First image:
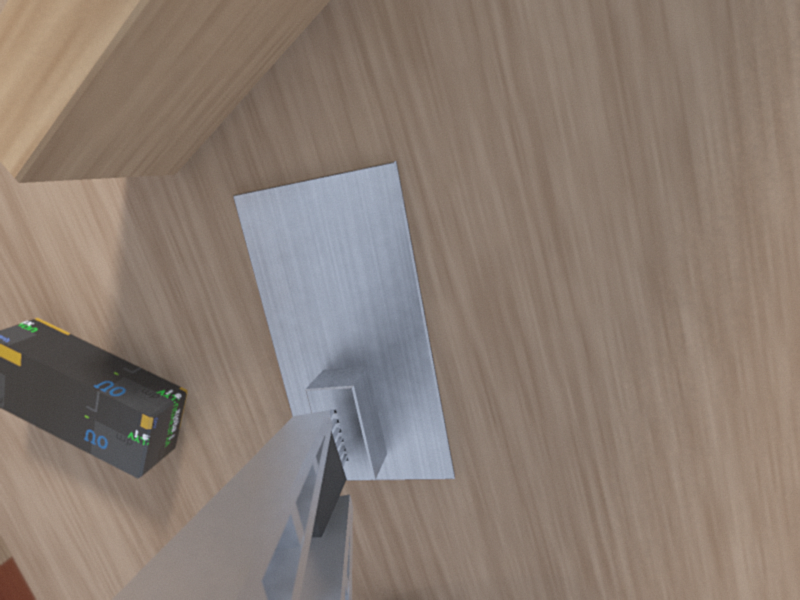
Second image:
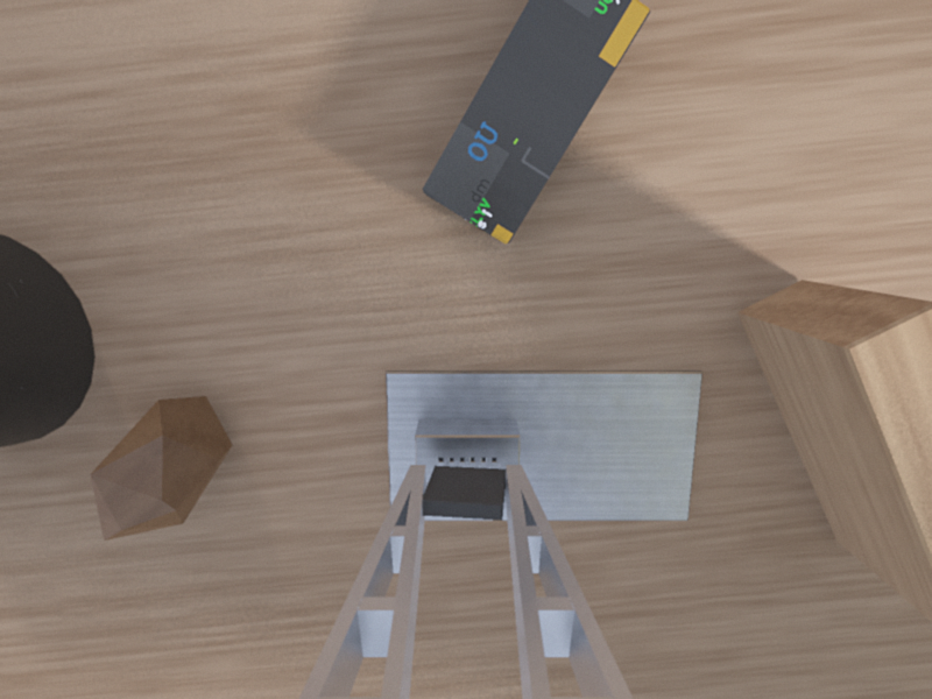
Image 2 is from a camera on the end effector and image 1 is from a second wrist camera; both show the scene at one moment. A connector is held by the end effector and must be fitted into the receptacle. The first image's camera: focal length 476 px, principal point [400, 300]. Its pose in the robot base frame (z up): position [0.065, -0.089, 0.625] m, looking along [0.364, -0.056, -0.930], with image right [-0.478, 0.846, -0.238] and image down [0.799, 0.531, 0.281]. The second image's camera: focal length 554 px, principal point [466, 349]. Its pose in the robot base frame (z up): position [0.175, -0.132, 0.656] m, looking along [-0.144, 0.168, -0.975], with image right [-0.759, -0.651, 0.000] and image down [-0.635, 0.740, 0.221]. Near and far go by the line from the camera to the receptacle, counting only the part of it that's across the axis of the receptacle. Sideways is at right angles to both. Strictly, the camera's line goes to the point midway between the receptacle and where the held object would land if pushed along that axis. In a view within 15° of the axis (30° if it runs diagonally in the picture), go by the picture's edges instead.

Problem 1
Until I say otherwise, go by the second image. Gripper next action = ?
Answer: Tilt the connector's rear end 6° right, pivoting on its tip. Move the connector 1.2 mm left. Then slide it straight in.
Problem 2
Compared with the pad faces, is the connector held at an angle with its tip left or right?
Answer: Right
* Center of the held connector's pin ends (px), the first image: [339, 433]
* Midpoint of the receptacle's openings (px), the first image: [340, 436]
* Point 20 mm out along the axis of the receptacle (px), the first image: [304, 491]
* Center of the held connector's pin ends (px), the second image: [472, 463]
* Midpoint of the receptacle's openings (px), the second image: [467, 459]
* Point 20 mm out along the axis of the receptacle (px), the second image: [467, 500]
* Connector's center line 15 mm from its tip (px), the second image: [465, 493]
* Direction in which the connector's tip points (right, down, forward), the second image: [0.11, -0.22, 0.97]
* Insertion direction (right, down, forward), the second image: [0.00, -0.22, 0.98]
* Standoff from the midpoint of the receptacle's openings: 0.9 mm
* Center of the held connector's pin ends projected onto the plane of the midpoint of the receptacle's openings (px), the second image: [472, 461]
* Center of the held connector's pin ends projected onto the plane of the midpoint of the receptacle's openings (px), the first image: [340, 431]
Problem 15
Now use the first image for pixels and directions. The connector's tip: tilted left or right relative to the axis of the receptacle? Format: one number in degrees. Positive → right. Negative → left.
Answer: -4
